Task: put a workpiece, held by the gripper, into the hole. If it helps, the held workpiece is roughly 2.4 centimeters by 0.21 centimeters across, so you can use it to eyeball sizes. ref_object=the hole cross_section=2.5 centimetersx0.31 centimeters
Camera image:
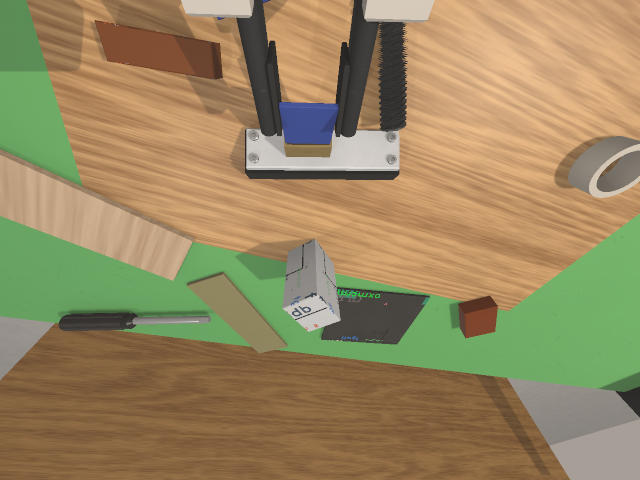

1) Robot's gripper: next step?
Move the workpiece 4 mm farther from the camera. Then push it straight in.
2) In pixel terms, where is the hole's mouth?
(308, 142)
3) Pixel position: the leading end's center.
(307, 141)
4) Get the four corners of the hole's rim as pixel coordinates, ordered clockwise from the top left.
(286, 139), (329, 139), (329, 145), (286, 144)
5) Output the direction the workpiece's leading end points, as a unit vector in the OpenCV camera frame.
[-0.05, 0.00, 1.00]
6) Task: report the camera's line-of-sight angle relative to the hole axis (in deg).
25°
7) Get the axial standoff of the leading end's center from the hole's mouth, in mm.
10 mm
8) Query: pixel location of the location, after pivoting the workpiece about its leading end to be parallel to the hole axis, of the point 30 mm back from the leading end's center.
(307, 107)
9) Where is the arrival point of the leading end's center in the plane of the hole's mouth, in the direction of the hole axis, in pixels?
(307, 149)
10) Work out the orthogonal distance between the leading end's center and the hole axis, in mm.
4 mm
